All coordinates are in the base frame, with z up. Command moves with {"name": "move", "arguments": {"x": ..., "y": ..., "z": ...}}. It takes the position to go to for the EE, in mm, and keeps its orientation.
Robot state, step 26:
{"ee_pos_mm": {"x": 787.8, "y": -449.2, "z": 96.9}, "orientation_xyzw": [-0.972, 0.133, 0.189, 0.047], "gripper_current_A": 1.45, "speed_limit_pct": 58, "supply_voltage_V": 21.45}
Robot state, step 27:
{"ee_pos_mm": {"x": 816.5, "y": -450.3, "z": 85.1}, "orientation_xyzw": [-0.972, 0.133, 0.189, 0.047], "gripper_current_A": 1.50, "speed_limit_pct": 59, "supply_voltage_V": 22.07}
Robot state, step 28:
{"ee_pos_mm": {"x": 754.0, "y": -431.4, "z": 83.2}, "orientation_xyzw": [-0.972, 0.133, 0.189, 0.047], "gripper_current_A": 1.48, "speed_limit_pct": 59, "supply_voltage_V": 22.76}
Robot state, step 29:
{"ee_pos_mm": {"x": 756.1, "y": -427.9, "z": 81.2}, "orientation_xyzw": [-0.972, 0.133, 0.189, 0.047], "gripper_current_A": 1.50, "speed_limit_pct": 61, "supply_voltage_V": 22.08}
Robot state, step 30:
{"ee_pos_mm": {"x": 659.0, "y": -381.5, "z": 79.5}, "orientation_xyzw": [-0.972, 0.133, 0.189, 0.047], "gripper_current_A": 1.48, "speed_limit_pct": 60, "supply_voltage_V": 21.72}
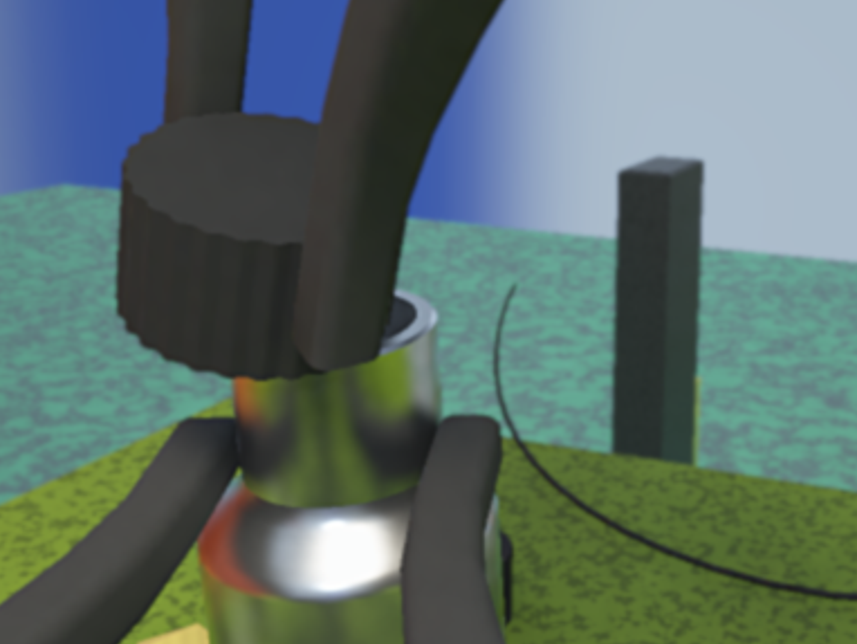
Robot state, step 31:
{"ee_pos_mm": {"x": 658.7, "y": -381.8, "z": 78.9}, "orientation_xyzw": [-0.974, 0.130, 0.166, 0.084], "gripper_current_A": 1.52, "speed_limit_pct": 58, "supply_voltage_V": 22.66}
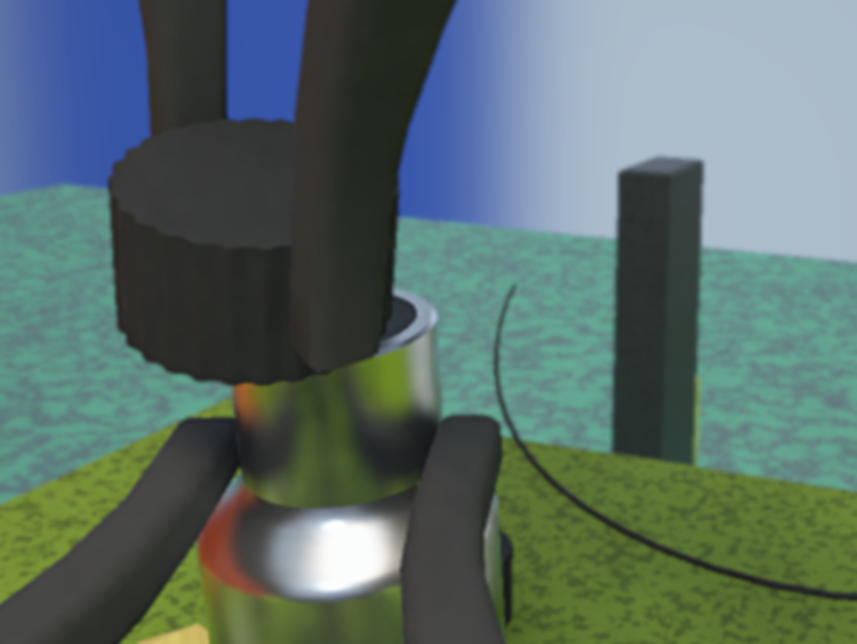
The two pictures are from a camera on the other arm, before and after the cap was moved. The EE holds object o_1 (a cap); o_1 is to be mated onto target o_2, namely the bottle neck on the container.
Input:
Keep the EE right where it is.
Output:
{"name": "move", "arguments": {"x": 658.7, "y": -381.8, "z": 78.9}}
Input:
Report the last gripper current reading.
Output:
1.52 A
